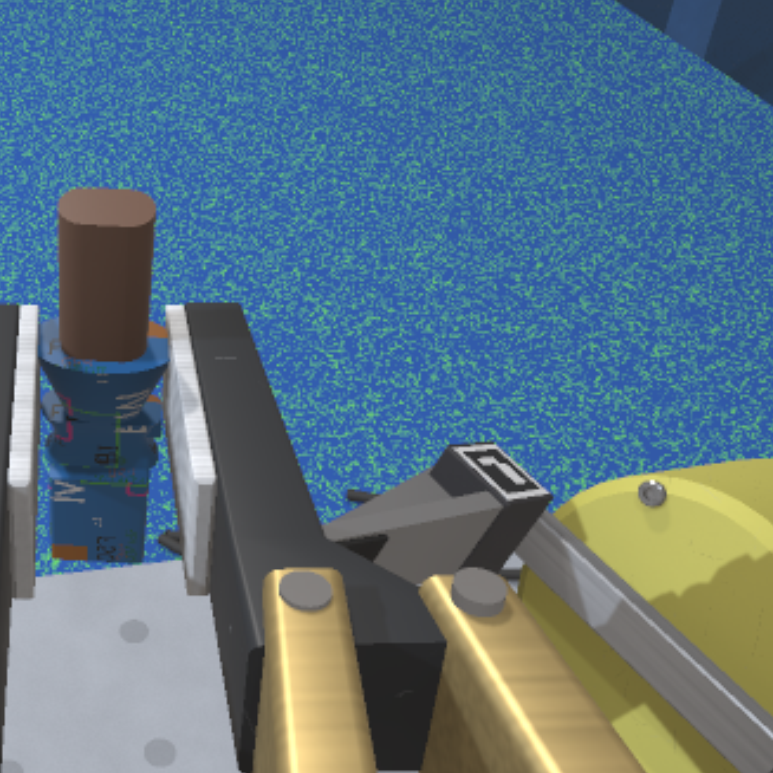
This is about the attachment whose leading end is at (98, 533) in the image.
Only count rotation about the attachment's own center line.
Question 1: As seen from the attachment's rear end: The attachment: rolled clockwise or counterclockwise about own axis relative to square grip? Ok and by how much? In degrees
clockwise, 5°
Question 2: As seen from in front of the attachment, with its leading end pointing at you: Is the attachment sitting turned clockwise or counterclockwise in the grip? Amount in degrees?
counterclockwise, 5°
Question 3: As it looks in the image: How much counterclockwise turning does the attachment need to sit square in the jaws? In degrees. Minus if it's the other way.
5
